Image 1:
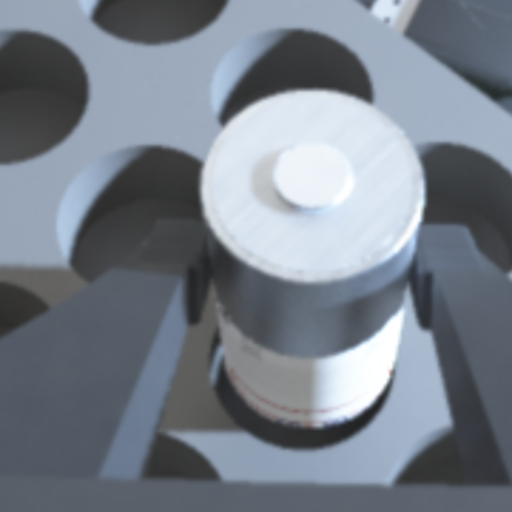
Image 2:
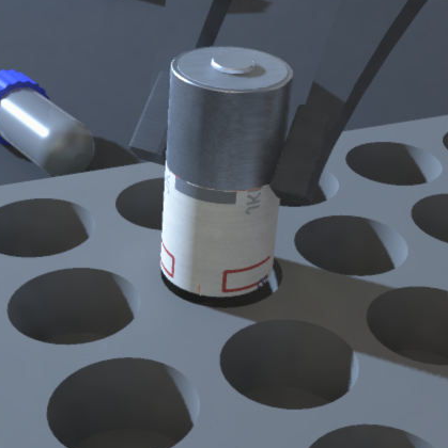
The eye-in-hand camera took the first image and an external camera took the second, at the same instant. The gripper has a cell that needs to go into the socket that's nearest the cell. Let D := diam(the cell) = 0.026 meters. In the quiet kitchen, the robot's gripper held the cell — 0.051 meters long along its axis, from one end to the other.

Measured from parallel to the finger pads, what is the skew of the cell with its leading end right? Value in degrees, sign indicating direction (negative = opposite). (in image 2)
0.0
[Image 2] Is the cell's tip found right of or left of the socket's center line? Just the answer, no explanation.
Left
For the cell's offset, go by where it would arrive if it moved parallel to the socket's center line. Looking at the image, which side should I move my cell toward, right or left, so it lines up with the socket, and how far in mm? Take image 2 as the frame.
Right, 1.3 mm
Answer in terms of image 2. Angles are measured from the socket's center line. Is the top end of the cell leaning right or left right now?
Right
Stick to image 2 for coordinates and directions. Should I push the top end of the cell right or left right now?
Left
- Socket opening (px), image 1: [302, 359]
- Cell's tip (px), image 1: [308, 344]
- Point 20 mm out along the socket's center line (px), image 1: [307, 305]
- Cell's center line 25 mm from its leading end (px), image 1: [310, 273]
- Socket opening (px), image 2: [222, 271]
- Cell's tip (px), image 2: [216, 265]
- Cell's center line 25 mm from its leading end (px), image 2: [224, 170]
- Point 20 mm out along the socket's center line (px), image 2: [225, 197]
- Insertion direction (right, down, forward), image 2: [-0.06, 0.92, 0.40]
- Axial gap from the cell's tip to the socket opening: 2.4 mm
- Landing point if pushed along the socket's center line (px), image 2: [216, 273]
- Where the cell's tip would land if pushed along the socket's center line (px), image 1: [308, 350]
